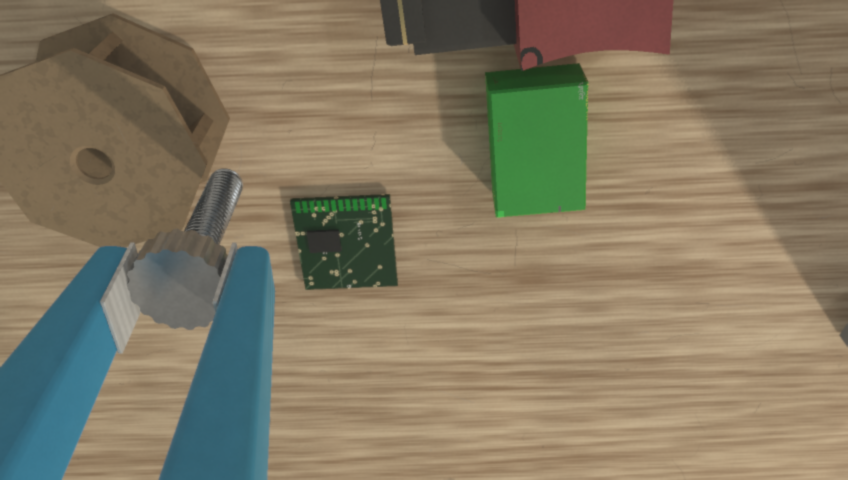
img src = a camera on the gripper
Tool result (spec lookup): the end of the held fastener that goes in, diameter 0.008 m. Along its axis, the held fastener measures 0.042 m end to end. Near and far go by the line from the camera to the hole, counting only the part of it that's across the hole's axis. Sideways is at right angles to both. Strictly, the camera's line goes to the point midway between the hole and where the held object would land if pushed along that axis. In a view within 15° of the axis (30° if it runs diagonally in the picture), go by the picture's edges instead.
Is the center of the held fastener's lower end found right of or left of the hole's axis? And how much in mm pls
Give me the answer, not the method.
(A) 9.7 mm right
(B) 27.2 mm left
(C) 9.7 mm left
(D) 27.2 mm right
D
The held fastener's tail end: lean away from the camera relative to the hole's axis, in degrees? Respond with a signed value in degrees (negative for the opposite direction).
0.0
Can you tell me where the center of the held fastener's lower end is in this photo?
[226, 182]
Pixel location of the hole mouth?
[92, 165]
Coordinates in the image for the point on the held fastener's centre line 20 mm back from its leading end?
[206, 228]
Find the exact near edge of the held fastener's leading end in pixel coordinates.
[234, 170]
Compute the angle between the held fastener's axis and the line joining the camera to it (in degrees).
32.6
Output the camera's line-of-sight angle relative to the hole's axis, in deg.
36.2
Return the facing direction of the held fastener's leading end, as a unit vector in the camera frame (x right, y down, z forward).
[0.00, -0.56, 0.83]
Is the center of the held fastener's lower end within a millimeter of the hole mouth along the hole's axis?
yes
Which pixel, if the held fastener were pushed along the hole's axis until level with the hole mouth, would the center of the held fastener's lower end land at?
[227, 181]
